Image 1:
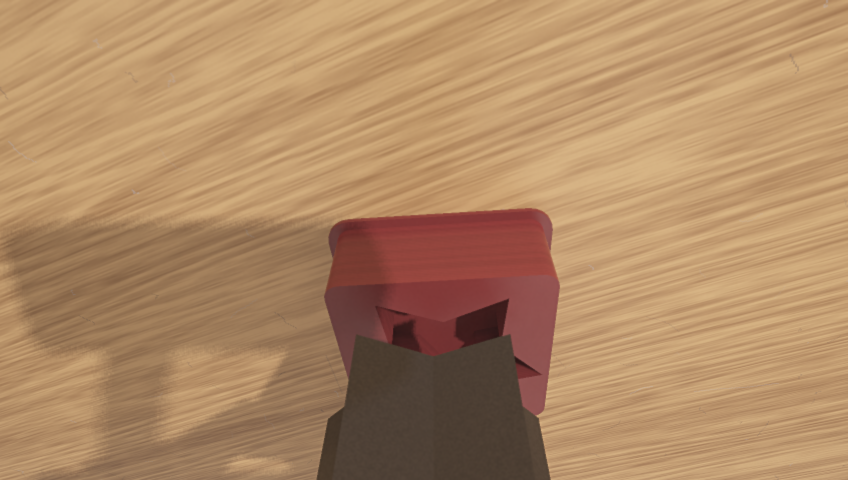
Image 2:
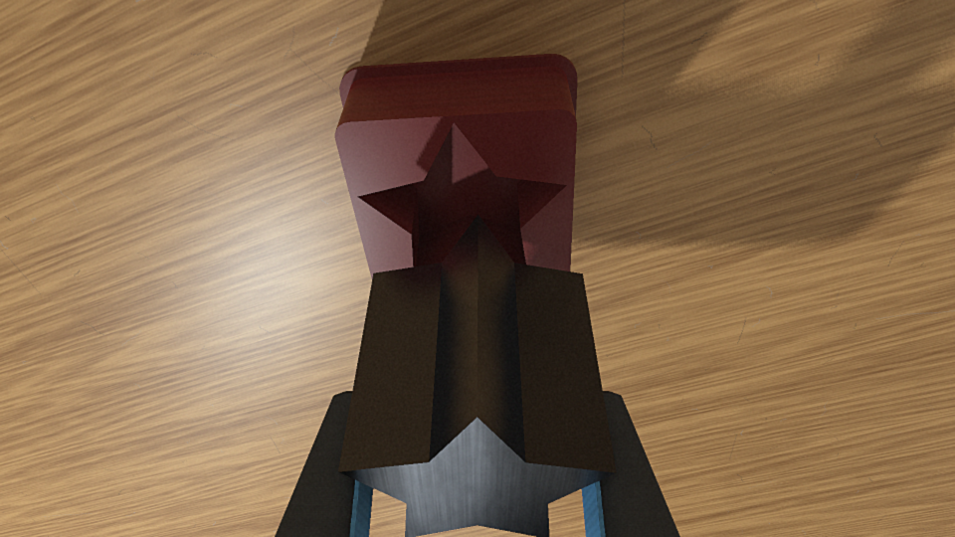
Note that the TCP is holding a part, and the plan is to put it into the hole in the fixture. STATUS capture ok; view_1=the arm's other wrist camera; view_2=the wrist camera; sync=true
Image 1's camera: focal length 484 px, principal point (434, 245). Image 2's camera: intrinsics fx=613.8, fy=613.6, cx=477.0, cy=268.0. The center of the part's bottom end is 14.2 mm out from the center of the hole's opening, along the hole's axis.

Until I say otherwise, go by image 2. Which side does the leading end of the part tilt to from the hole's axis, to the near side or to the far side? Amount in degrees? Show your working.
Leading end at (478, 296)
30 mm back along its center line: (477, 437)
If it were straight, that would be at (477, 434)
The difference has a component of 2.3 px to the far side
At about 3.49 px/mm, that's 2.3 / 3.49 = 0.7 mm
Its tail end leans asin(0.7 / 30) = 1° that way, so its leading end points to the near side
Answer: Near side, 1 degree
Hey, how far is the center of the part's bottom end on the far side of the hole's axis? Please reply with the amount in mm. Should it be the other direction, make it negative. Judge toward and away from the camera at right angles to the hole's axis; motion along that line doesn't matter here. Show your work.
Image 2: leading end at (478, 296), hole at (464, 217)
Image 1: leading end at (433, 397), hole at (446, 360)
Let g be the gap along the axis, d the offset away from image 2's camera, and s the offset to the right in image 2
s ≈ 3.0 mm
In image 2 it looks 14.9 mm out along the axis: 0.62 g + 0.78 d - 0.02 s = 14.9
In image 1 it looks 6.3 mm out along the axis: 0.79 g - 0.61 d - 0.04 s = 6.3
Solving: g = 14.2 mm, d = 7.9 mm
Answer: 7.9
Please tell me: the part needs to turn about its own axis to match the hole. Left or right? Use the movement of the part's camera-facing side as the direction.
Left
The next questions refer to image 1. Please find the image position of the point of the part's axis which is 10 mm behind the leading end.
(433, 452)
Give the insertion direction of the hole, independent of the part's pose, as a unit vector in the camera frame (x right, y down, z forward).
[-0.01, -0.63, 0.78]
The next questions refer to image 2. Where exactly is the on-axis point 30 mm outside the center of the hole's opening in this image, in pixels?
(460, 331)
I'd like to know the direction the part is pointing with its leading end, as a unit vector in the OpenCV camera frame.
[0.00, -0.70, 0.71]
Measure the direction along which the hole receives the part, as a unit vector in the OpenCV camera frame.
[0.01, -0.68, 0.73]
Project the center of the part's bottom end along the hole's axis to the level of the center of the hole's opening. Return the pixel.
(478, 247)
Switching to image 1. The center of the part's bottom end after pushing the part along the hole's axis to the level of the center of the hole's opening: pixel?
(433, 335)
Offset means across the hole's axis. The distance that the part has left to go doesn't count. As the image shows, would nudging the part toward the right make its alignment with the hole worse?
No
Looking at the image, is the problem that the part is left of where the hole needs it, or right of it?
It's left of it.
